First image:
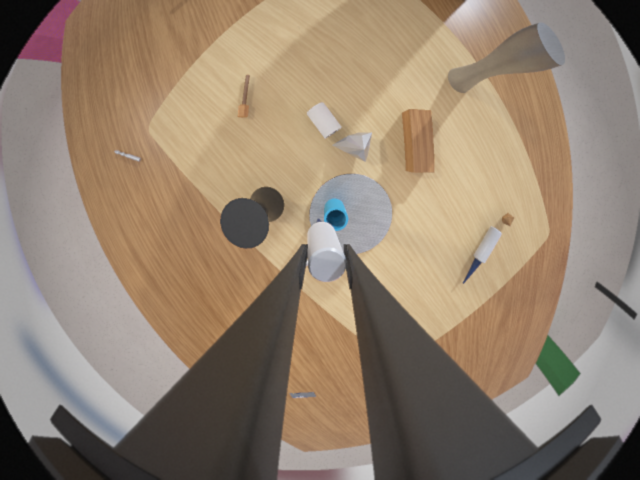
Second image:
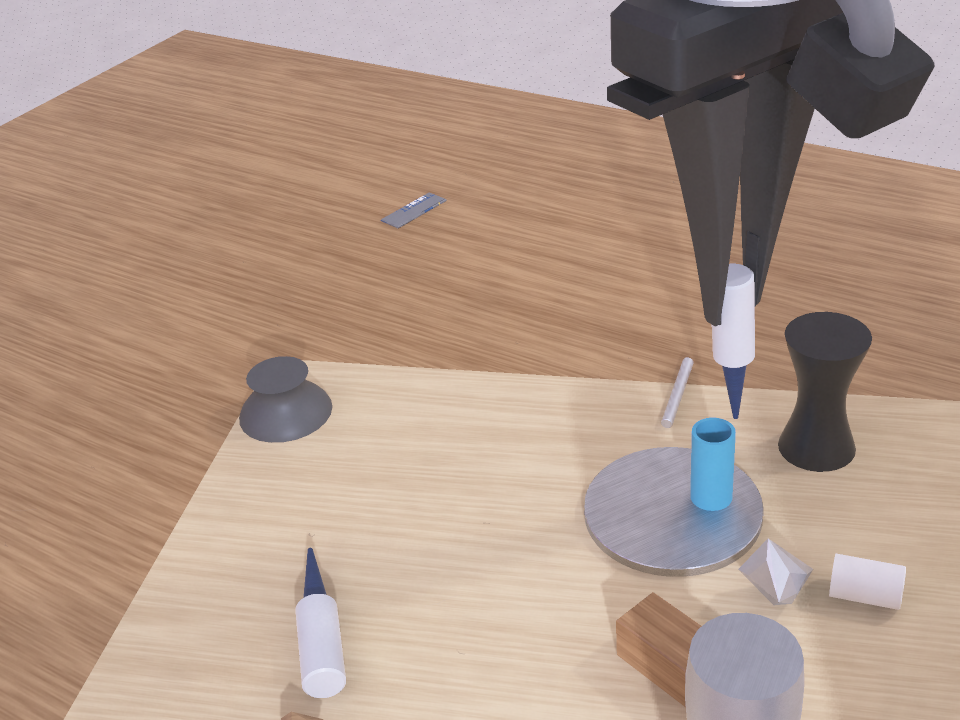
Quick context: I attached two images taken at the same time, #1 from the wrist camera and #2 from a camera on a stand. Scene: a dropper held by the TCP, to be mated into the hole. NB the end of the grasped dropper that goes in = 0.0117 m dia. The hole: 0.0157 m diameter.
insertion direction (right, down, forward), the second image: [0.08, 0.80, 0.59]
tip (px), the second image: (735, 417)
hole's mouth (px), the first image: (336, 219)
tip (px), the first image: (318, 219)
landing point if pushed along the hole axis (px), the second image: (735, 417)
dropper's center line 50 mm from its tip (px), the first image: (323, 243)
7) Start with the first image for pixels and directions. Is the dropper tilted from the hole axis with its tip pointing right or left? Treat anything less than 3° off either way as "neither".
left
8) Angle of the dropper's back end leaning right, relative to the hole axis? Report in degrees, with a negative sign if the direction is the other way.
4.8
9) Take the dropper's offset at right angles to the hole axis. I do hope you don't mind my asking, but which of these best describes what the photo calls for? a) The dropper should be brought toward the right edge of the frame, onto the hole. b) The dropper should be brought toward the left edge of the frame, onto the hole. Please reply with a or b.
a
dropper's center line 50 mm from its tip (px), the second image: (733, 330)
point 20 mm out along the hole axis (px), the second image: (714, 395)
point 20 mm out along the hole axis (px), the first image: (337, 227)
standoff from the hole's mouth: 0.2 mm
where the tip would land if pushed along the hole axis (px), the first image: (318, 219)
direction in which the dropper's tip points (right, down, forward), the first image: [-0.08, -0.36, 0.93]
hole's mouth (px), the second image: (713, 431)
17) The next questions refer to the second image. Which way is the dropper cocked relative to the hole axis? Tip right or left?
right
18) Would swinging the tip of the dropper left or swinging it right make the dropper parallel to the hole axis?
left
